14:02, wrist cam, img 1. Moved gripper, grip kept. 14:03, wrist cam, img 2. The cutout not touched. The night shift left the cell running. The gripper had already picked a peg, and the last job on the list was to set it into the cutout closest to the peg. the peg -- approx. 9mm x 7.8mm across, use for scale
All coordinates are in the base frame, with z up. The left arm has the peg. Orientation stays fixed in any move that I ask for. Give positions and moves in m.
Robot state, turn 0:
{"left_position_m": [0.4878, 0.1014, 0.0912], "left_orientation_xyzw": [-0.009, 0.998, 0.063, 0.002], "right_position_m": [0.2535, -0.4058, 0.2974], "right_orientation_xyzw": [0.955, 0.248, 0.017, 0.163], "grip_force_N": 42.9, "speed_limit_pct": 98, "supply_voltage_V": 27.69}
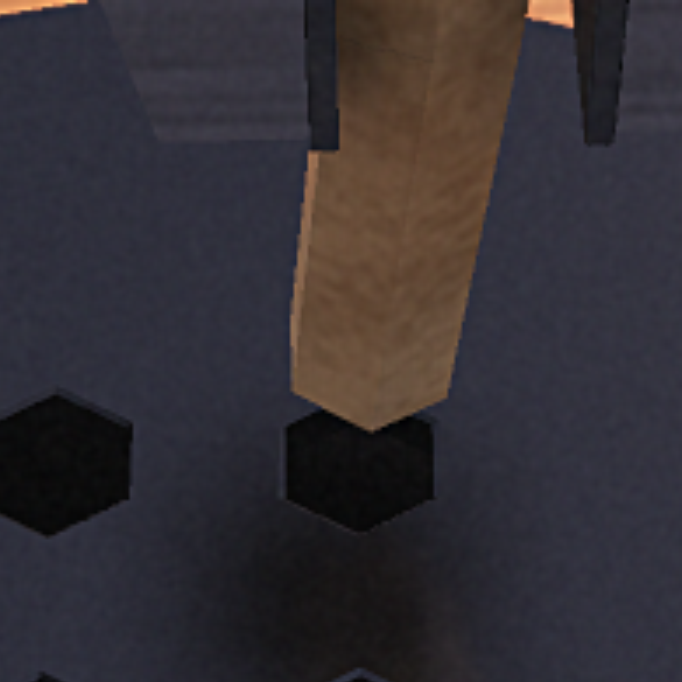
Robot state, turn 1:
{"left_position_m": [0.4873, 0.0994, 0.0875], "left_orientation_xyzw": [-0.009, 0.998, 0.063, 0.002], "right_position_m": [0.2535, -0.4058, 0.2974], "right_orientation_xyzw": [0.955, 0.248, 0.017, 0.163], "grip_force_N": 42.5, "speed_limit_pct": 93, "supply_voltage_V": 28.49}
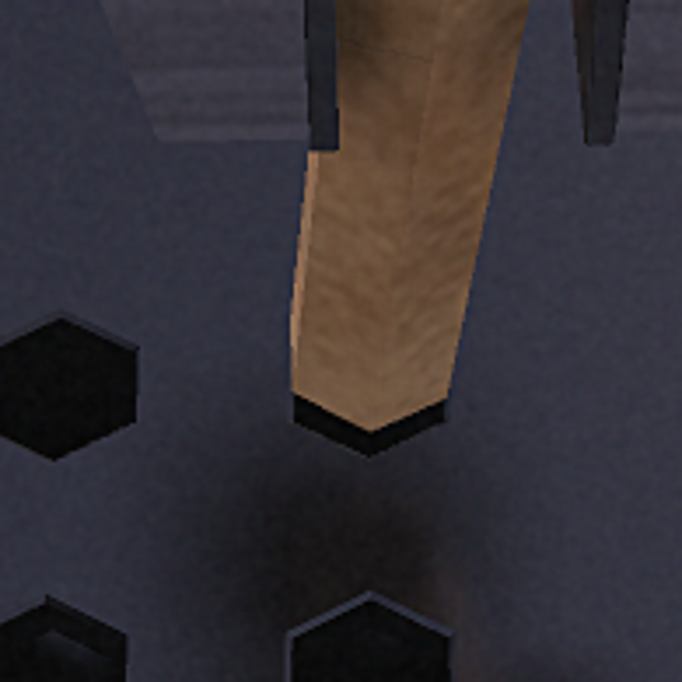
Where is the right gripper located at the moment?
[0.2535, -0.4058, 0.2974]
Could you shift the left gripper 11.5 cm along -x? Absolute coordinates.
[0.3723, 0.0994, 0.0875]
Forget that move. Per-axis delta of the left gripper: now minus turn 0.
[-0.0005, -0.0020, -0.0037]
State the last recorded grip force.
42.5 N
